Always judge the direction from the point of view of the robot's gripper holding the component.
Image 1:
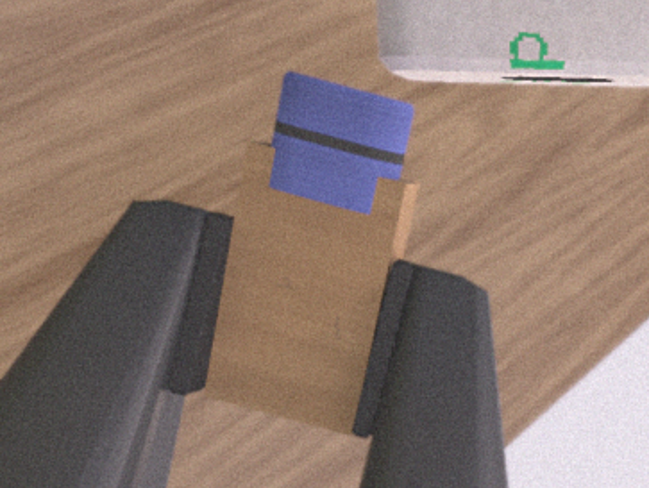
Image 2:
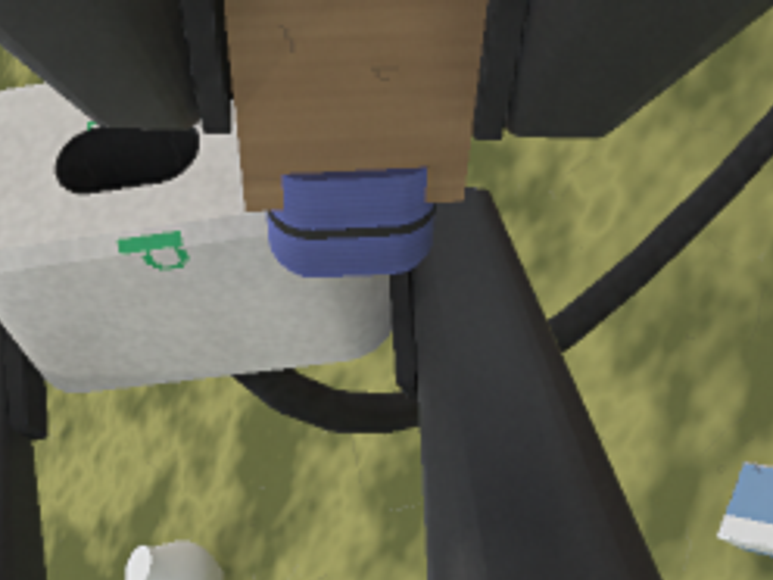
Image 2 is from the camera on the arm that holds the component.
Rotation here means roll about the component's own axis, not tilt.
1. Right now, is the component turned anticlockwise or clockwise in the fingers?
anticlockwise
